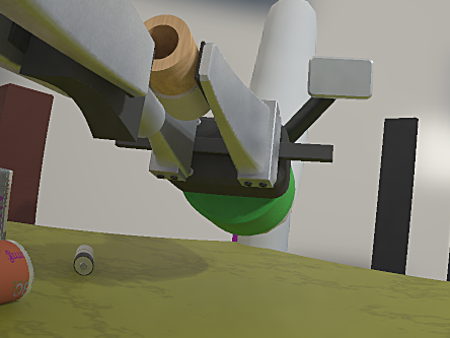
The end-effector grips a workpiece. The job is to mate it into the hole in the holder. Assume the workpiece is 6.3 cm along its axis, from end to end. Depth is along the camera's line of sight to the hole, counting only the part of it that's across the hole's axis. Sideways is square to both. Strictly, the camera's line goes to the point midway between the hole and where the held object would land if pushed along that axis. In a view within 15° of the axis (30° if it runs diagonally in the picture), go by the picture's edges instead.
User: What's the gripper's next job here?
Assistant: Move the workpiece 19.6 mm right and 23.6 mm farther from the camera. Then guide it straight in.
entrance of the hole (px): (159, 41)
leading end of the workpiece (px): (146, 118)
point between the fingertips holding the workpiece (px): (111, 71)
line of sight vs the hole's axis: 36°
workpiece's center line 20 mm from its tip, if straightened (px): (124, 93)
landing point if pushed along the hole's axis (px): (147, 120)
